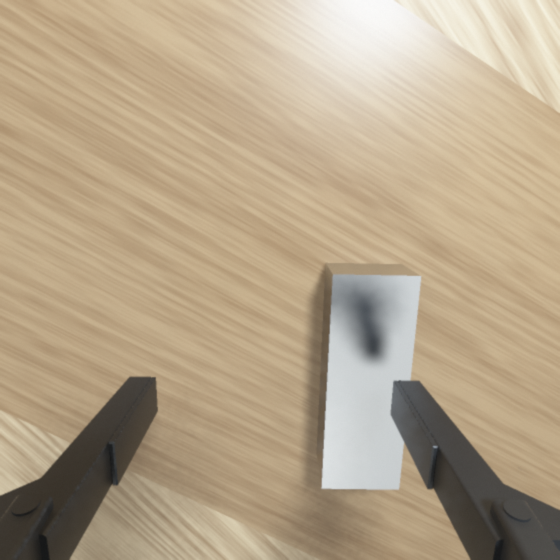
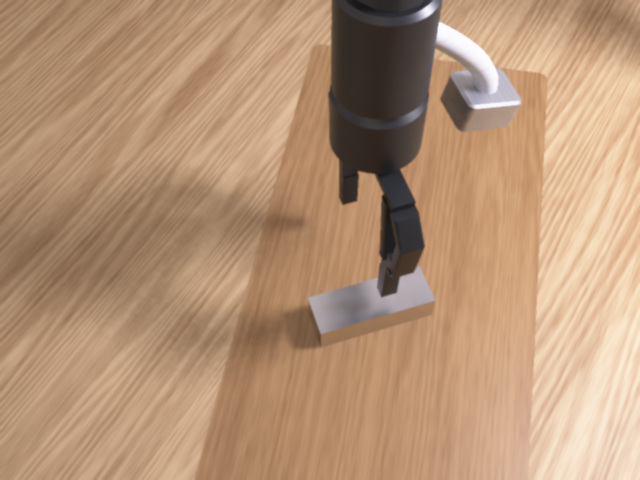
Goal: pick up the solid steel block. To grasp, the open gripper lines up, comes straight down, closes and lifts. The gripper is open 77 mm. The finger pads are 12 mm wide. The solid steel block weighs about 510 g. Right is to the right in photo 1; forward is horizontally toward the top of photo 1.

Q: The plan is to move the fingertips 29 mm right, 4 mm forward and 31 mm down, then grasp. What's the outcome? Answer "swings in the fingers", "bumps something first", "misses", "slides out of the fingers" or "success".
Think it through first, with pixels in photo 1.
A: Open fingertips: [251, 345] and [441, 348]
Their height above the table: 12 mm
Way in: clear.
The fingers overlap it by 11 mm from their tips.
Width at the pads: 32 mm
Once gripped, the pads press on it head-on.
Weight: about 510 g
Center of mass: [362, 375], 13 mm horizontally from the middle of where it's gripped
The pads can hold that.
Answer: success

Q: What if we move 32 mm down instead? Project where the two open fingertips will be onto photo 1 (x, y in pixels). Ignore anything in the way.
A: [180, 354] and [369, 357]

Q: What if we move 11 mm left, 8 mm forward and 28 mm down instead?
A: [149, 338] and [345, 341]

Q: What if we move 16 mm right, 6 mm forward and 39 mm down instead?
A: [222, 333] and [404, 336]

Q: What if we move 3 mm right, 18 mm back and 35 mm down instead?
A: [192, 391] and [373, 394]
